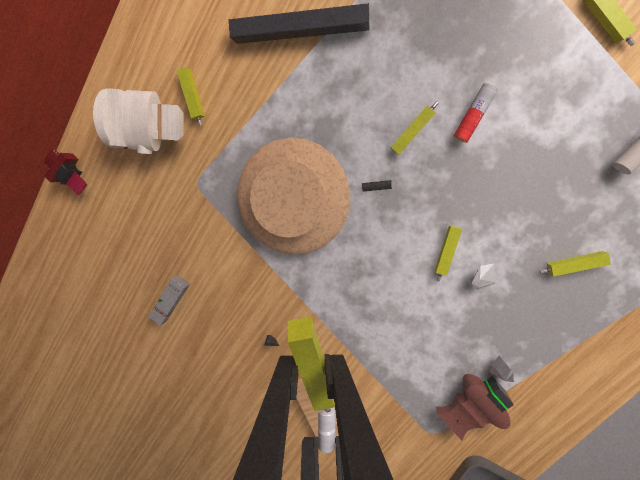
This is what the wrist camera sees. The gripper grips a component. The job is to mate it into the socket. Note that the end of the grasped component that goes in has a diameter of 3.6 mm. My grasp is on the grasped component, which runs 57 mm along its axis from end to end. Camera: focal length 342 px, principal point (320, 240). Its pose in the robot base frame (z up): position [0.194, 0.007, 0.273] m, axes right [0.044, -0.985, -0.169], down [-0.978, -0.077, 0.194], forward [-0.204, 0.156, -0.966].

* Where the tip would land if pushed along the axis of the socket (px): (327, 416)
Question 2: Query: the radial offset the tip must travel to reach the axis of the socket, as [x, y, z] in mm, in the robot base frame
[0.1, 0.9, -4.8]
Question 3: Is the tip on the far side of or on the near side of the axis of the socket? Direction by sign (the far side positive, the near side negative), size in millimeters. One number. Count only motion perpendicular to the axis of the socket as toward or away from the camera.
-5
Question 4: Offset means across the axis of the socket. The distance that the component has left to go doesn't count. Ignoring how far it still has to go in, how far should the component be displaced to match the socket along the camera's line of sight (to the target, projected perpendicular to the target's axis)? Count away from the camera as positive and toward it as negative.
+5 mm
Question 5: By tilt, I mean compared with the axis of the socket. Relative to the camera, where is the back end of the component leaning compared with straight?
Toward the camera
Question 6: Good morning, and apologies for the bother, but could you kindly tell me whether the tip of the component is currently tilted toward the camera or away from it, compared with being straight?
Away
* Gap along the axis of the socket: 5 mm
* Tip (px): (327, 408)
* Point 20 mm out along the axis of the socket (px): (326, 373)
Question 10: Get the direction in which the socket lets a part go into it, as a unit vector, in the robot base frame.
[-1.00, -0.04, -0.03]
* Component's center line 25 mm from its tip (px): (316, 377)
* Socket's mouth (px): (326, 409)
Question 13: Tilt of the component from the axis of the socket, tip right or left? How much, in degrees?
11 degrees right
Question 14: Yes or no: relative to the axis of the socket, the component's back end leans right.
No
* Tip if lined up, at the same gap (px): (326, 401)
